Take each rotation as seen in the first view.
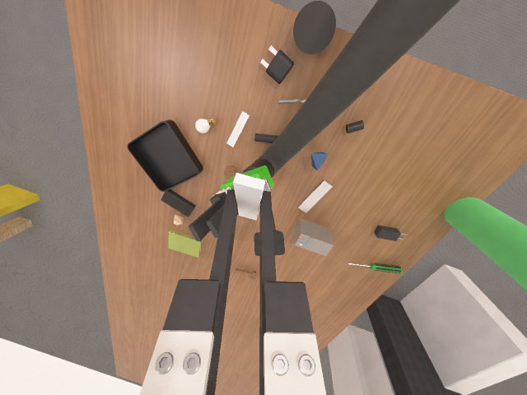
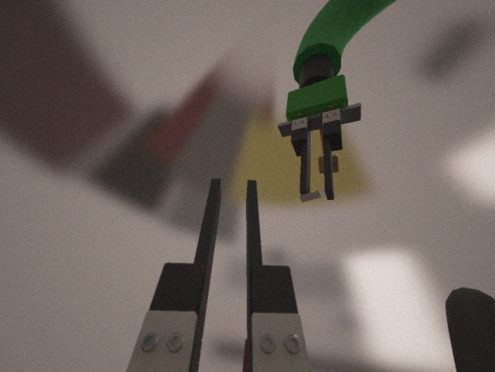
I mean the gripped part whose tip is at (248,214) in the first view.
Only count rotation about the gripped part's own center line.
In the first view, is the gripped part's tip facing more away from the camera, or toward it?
Away

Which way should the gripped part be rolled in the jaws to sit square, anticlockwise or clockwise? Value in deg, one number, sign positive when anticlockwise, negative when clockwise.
13

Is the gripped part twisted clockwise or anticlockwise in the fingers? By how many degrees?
Clockwise, 13°
